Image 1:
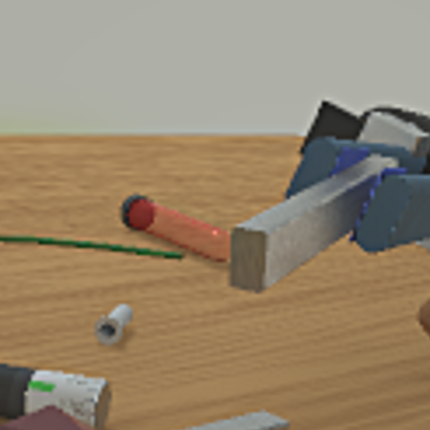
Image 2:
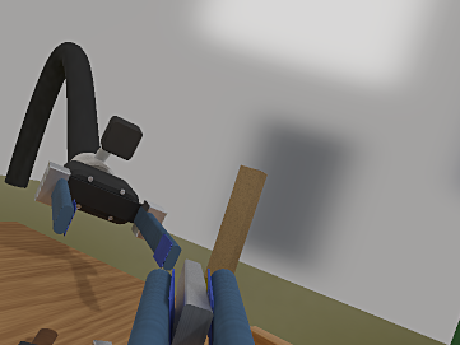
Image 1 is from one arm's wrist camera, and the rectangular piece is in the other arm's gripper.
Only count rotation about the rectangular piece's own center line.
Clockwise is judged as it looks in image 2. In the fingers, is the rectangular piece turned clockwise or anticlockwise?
Clockwise
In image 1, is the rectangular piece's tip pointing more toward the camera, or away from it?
Toward
